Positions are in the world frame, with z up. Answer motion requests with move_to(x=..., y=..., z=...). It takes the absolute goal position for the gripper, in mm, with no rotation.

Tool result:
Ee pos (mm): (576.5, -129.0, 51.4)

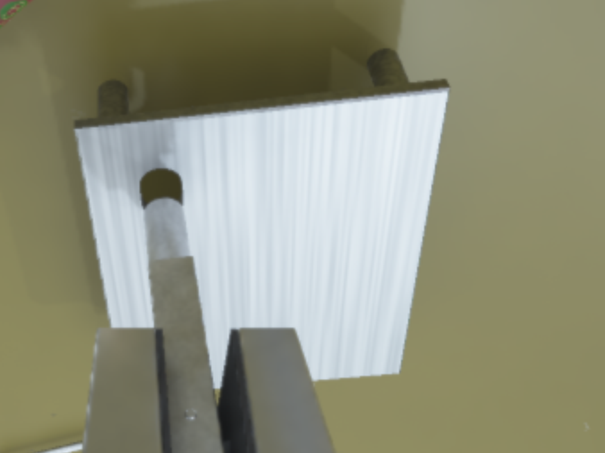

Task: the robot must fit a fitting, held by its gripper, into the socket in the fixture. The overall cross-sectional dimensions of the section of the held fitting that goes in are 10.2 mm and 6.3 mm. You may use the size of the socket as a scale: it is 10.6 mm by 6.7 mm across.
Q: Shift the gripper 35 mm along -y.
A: move_to(x=576.5, y=-164.0, z=51.4)
